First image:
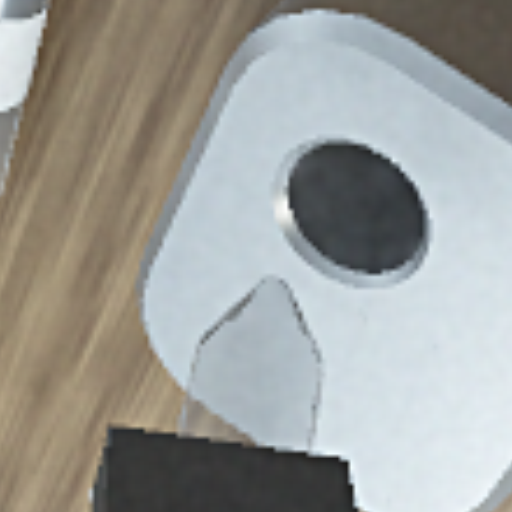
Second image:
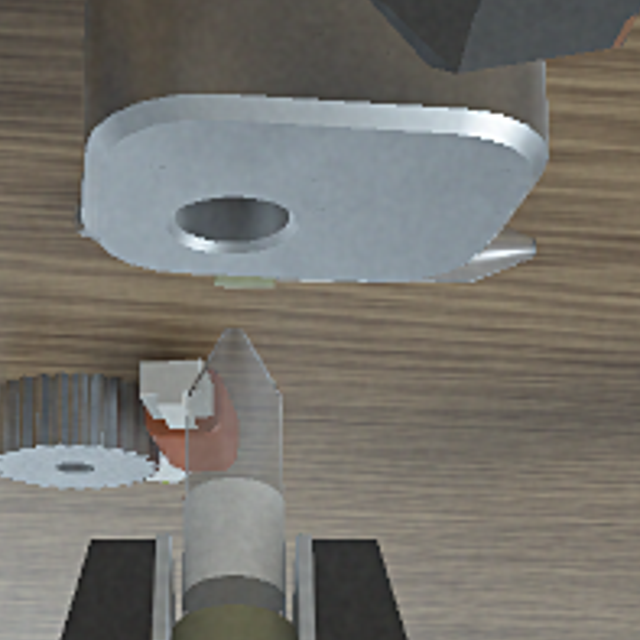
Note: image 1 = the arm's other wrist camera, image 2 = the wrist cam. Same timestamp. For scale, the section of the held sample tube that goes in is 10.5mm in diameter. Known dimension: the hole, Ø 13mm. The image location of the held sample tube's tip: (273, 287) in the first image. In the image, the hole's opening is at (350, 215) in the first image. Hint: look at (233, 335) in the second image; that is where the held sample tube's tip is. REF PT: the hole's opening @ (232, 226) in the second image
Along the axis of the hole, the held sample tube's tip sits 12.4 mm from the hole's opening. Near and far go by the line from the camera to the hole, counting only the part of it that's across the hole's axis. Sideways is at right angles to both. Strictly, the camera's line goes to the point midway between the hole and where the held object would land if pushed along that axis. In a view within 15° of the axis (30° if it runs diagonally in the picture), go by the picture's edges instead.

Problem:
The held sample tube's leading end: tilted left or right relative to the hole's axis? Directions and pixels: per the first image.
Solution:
left
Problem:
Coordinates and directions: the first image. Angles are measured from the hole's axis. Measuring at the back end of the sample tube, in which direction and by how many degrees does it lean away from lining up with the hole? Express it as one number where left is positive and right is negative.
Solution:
-19°
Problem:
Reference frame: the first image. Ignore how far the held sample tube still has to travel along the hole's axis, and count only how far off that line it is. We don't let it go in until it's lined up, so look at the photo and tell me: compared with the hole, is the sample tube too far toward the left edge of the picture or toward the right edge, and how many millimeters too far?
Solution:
Toward the left edge, 1 mm
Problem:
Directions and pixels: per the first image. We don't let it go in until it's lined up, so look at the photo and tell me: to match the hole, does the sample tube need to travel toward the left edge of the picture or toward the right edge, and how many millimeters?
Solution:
Toward the right edge, 1 mm
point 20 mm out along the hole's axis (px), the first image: (244, 345)
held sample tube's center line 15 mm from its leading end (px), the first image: (249, 416)
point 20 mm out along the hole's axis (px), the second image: (233, 396)
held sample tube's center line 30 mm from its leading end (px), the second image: (233, 562)
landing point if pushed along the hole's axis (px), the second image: (233, 231)
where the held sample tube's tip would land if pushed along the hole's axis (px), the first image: (337, 209)
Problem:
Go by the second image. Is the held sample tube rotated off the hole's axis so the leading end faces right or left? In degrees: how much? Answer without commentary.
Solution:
0 deg
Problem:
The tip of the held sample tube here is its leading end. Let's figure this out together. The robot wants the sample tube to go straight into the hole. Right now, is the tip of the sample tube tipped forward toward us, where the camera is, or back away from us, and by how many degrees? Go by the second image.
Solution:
Back away from us, 20 degrees.
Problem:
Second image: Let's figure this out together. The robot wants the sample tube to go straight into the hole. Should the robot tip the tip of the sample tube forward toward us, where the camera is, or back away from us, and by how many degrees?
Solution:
Forward toward us, 20 degrees.
